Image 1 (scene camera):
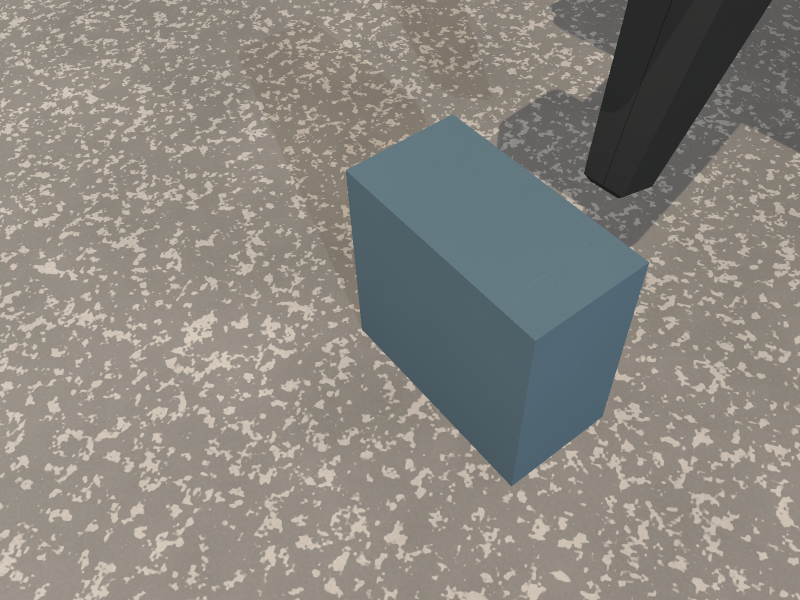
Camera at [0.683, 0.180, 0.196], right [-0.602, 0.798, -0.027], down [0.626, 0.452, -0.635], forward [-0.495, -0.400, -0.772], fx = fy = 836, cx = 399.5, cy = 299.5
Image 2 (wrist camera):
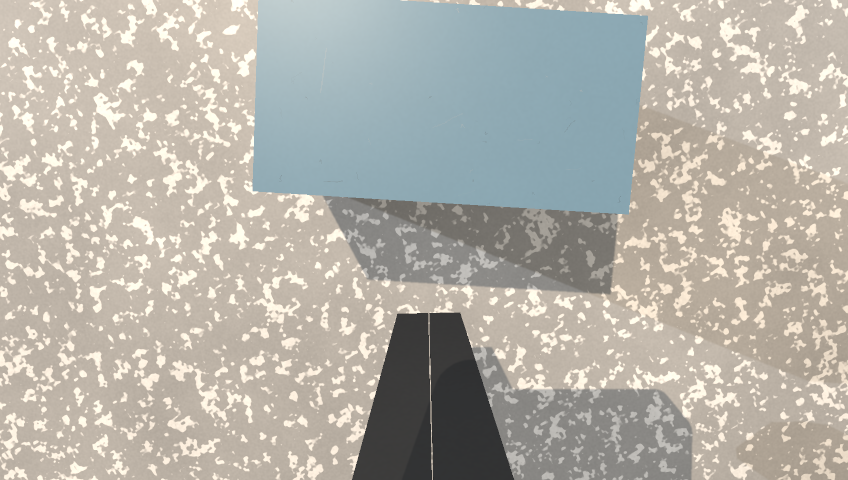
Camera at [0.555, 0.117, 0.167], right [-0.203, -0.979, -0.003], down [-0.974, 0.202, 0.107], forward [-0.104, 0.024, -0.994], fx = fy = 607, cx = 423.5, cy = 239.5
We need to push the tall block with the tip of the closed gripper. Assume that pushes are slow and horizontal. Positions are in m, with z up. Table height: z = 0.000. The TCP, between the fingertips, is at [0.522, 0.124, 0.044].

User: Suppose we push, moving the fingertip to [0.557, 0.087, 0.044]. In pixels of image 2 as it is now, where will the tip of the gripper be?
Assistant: [575, 135]

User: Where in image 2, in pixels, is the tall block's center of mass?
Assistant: [442, 121]

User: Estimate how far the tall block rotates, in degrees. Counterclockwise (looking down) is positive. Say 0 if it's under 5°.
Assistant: 29
